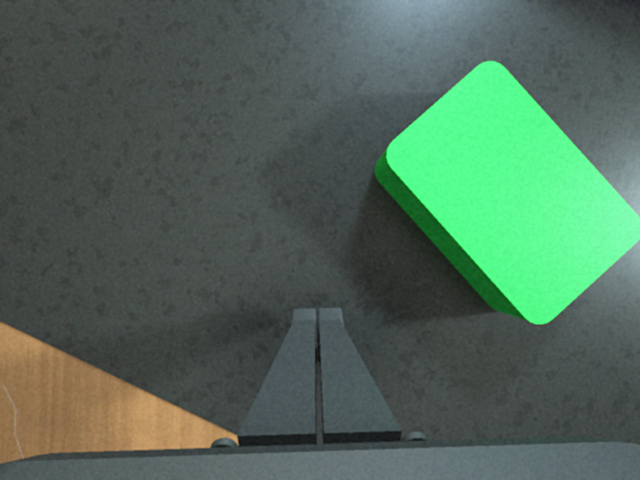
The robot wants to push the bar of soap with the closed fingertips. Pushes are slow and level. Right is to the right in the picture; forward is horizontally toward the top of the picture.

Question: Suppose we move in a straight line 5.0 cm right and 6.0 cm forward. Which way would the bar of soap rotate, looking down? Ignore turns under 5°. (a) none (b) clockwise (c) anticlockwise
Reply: b

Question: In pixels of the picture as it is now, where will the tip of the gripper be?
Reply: (447, 158)
